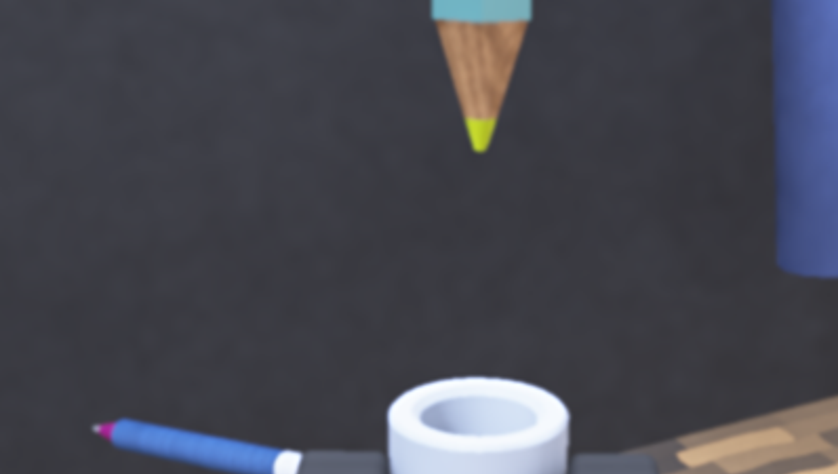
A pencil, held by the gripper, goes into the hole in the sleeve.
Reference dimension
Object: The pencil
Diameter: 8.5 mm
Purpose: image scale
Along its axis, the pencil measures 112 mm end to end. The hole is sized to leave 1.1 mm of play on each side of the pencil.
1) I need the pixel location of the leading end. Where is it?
(480, 149)
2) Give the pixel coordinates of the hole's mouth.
(478, 410)
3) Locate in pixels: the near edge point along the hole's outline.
(478, 434)
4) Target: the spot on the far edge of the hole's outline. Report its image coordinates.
(478, 388)
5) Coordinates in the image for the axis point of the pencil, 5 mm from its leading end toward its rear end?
(481, 85)
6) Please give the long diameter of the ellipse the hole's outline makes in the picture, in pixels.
119
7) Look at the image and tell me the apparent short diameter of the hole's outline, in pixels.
46
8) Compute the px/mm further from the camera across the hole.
4.3
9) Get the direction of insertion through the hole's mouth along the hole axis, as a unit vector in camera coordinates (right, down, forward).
[-0.01, 0.91, 0.42]
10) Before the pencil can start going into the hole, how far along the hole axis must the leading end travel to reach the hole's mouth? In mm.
23.1 mm
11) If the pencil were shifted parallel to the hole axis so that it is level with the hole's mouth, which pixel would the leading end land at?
(477, 414)
